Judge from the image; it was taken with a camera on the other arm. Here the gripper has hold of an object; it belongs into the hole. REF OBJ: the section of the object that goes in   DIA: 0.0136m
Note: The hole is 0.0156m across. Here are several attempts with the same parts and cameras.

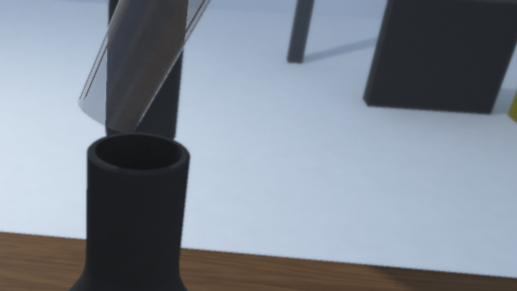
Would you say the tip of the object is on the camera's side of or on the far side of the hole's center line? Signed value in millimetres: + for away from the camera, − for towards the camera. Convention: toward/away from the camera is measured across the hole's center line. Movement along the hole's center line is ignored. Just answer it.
-1
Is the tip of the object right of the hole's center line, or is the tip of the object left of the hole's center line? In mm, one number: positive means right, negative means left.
-6
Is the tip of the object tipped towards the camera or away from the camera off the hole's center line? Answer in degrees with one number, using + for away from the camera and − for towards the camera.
-1.7

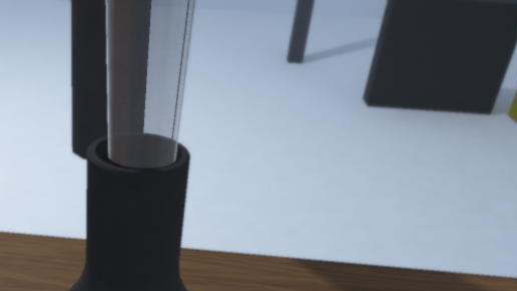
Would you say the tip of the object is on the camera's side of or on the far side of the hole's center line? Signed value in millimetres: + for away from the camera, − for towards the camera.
-10
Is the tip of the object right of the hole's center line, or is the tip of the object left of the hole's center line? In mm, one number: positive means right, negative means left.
1
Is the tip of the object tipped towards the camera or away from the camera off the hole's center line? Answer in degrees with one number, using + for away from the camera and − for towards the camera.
-5.0

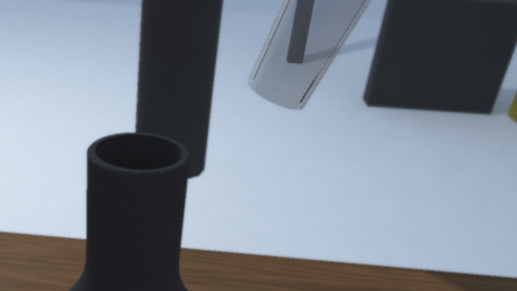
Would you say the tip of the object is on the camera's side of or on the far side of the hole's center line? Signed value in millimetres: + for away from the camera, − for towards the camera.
8
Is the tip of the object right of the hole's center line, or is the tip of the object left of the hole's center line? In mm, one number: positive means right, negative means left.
23
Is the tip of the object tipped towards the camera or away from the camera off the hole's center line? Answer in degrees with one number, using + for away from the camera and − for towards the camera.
2.4

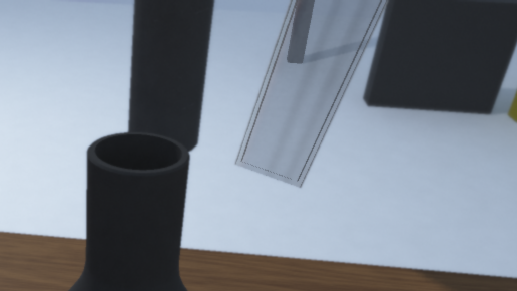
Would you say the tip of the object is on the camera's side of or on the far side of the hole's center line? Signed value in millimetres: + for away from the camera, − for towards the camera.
-11
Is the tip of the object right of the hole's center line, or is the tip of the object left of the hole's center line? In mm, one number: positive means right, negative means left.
22
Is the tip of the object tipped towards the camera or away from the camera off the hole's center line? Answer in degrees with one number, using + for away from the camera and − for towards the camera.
-22.9
